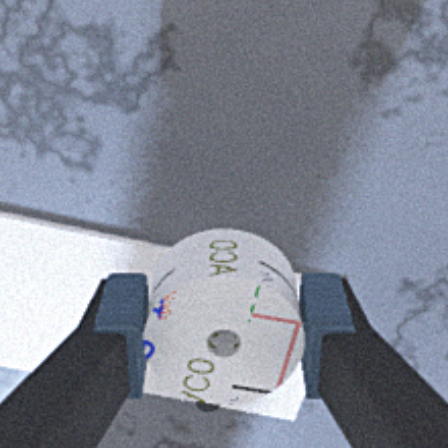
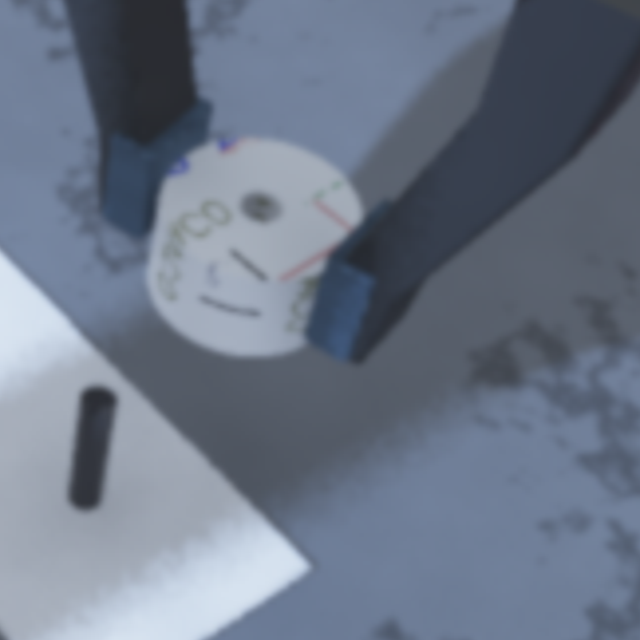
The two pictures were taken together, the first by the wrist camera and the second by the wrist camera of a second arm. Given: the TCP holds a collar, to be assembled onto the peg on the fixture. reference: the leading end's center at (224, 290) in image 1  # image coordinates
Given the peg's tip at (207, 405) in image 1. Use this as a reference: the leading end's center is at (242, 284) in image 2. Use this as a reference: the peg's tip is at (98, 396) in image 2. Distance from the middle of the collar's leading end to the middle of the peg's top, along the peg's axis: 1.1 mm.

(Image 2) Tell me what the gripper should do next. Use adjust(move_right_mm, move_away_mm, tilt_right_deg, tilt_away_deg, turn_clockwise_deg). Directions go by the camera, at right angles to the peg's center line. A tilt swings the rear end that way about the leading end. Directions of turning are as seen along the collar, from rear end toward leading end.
adjust(-20.2, -29.7, 0, 0, 0)
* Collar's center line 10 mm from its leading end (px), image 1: (224, 317)
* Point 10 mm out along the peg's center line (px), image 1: (207, 435)
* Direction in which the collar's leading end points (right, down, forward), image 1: [0.00, -0.44, 0.90]
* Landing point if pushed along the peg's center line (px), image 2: (241, 289)
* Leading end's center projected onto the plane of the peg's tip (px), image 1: (224, 288)
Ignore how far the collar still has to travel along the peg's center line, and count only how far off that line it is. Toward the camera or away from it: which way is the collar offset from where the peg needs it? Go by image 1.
Toward
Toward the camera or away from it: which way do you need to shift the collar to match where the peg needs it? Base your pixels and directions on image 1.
Away
